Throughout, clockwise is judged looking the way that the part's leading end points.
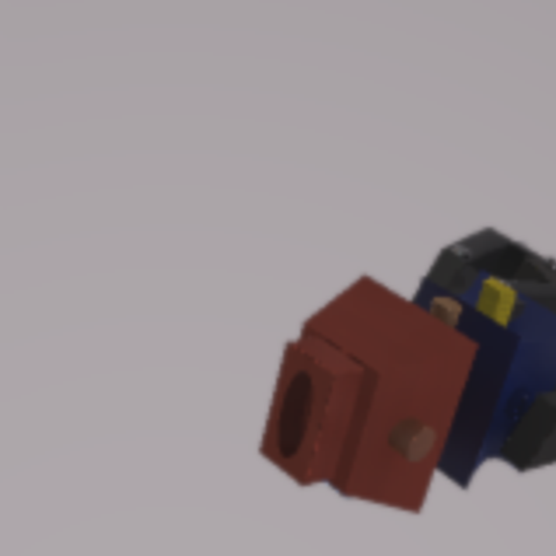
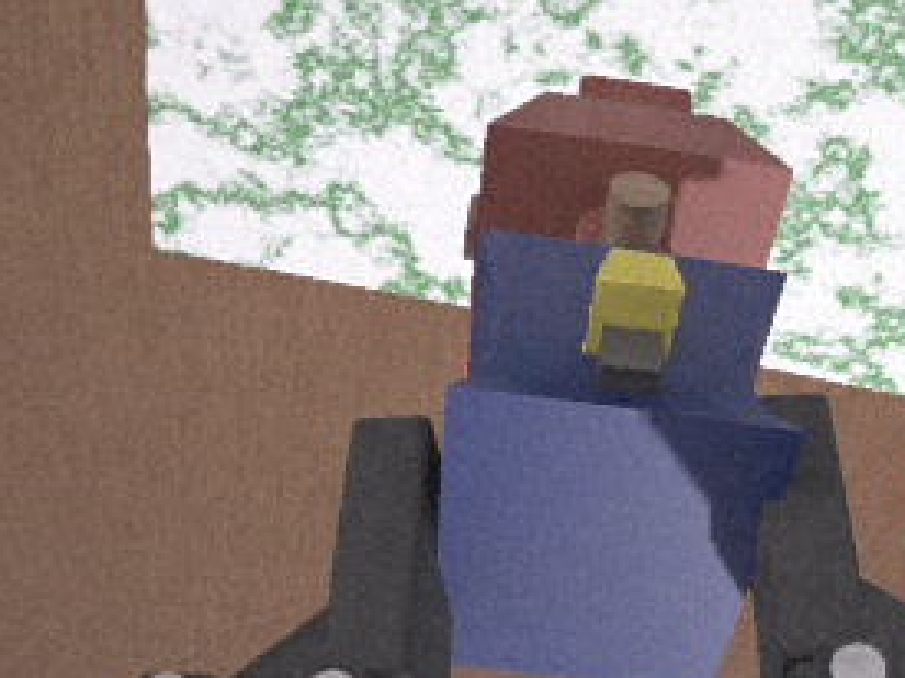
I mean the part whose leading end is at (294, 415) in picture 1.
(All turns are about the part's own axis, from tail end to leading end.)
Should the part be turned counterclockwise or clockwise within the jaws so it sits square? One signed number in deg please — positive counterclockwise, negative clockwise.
12
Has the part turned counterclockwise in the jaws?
no
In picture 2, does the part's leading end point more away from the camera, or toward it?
away
